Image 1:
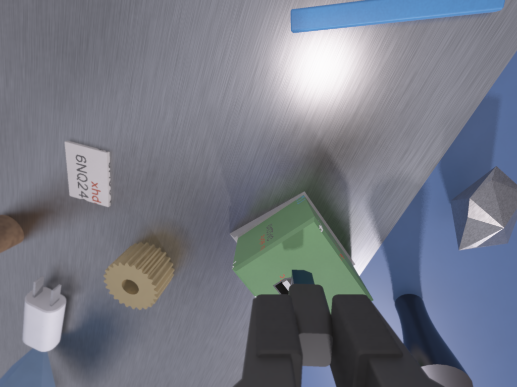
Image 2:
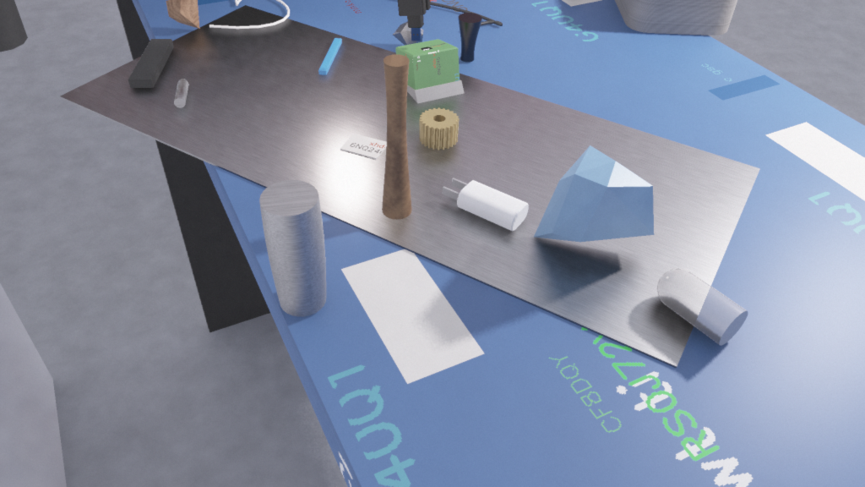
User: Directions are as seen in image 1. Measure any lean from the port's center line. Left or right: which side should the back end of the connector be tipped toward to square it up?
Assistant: Right
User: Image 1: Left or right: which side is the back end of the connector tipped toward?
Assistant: Left
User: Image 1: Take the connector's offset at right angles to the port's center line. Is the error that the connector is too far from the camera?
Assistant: No
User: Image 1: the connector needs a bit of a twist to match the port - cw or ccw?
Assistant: ccw
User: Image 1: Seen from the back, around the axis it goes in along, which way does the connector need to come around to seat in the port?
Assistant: Counterclockwise
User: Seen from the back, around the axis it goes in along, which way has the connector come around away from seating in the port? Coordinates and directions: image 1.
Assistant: Clockwise
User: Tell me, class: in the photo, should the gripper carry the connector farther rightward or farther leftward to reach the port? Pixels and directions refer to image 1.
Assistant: It should carry it farther leftward.
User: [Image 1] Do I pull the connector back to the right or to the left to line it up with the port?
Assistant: left
